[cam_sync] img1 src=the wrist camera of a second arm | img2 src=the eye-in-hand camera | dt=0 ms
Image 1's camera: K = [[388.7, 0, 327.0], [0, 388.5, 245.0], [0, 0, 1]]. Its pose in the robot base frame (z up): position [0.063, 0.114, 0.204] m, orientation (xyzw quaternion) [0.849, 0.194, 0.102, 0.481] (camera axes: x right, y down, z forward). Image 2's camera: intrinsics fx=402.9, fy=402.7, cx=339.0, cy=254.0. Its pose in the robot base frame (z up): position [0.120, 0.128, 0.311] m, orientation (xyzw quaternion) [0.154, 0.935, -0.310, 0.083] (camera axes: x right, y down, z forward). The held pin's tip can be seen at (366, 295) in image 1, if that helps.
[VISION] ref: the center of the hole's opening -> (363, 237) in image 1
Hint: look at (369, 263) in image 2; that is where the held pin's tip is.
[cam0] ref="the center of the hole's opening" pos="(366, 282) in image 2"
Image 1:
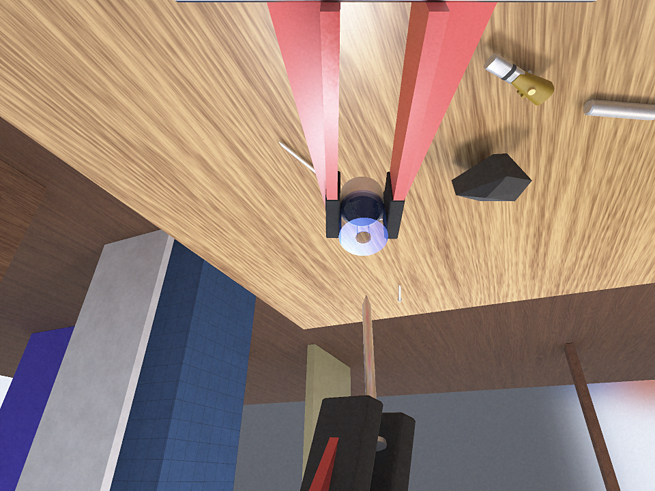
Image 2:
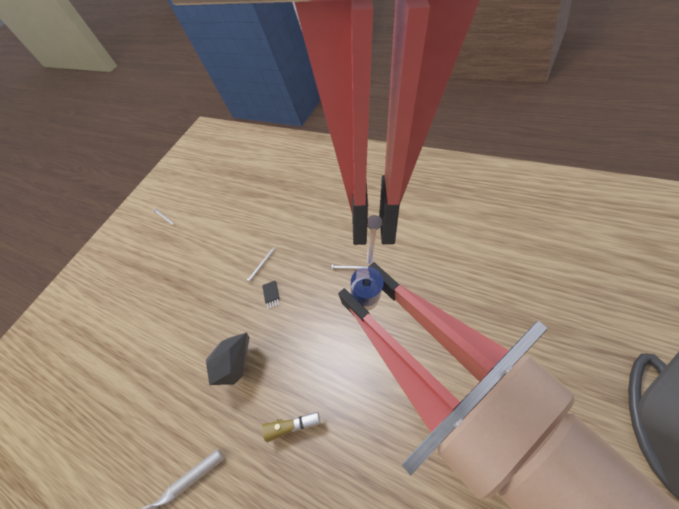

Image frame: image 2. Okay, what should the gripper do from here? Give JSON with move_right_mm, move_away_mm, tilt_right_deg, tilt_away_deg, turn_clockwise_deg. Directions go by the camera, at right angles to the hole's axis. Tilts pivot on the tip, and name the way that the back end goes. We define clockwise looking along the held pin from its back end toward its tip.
{"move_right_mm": 0.0, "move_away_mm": 0.0, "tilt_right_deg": 0, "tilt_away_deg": 0, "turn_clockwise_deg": 0}

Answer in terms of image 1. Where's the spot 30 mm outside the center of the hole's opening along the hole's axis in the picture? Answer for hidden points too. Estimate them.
(366, 301)

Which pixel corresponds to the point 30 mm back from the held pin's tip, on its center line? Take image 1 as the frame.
(370, 387)

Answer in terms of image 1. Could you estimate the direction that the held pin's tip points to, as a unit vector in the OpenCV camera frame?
[0.04, -0.65, 0.76]

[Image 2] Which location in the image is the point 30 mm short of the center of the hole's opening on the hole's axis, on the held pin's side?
(369, 262)

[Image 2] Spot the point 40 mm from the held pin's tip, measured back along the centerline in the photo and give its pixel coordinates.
(373, 226)

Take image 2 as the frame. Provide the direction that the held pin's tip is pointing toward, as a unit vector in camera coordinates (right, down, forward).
[0.02, 0.37, 0.93]

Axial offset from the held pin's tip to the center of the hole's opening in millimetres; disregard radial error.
27.7 mm

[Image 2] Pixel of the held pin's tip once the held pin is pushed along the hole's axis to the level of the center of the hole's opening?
(366, 282)

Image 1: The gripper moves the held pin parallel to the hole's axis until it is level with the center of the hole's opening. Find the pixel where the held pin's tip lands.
(363, 237)
